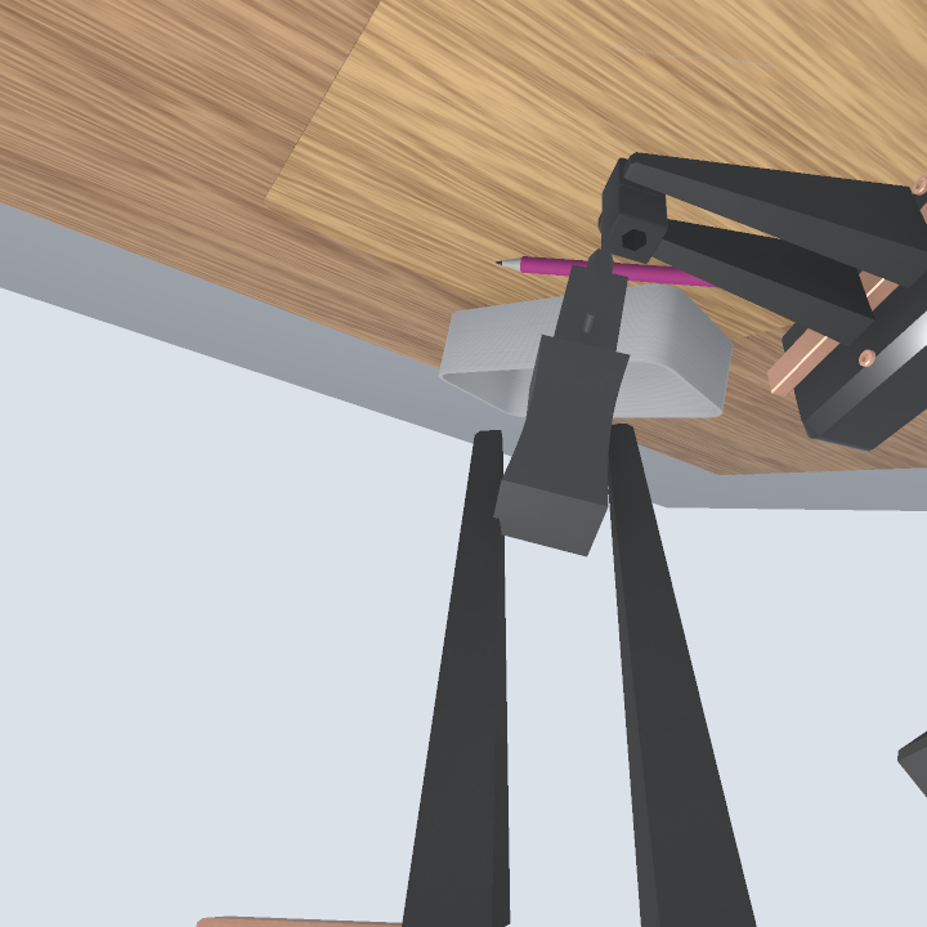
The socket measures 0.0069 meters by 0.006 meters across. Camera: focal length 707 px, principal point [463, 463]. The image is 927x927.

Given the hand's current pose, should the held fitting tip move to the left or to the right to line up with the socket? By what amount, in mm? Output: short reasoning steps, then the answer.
Tip at [601, 258], socket at [634, 240]
Gap along the axis ≈ 10.9 mm
Pushed straight in, it lands at [602, 231]
Its miss has a component of 31.9 px to the left
Scale that way ≈ 4.06 px/mm
Offset = 31.9 / 4.06 = 7.9 mm
=> Right, 7.9 mm
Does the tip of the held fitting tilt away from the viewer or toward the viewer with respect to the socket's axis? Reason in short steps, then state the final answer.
If it were straight, the held fitting would be seen about 39° from end-on
It's seen about 32° from end-on
Its tail end leans 39 - 32 = 7° toward the viewer, so its tip points away from the viewer
=> Away
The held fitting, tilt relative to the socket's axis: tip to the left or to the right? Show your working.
Tip at [601, 258]
50 mm back along its center line: [572, 397]
If it were straight, that would be at [599, 418]
The difference has a component of 26.5 px to the left
At about 5.05 px/mm, that's 26.5 / 5.05 = 5.2 mm
Its tail end leans asin(5.2 / 50) = 6° that way, so its tip points to the right
=> Right
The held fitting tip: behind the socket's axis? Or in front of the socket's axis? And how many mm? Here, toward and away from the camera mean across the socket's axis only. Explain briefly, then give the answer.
Tip at [601, 258], socket at [634, 240]
Gap along the axis ≈ 10.9 mm
Pushed straight in, it lands at [602, 231]
Its miss has a component of 11.6 px toward the viewer
Scale that way ≈ 3.31 px/mm
Offset = 11.6 / 3.31 = 3.5 mm
=> In front, 3.5 mm
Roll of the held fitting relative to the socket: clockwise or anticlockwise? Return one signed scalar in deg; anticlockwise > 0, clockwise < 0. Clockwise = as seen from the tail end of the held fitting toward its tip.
10
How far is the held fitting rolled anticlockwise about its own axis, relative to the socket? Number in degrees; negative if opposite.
10
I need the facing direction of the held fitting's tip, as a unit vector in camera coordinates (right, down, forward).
[0.24, -0.73, 0.63]
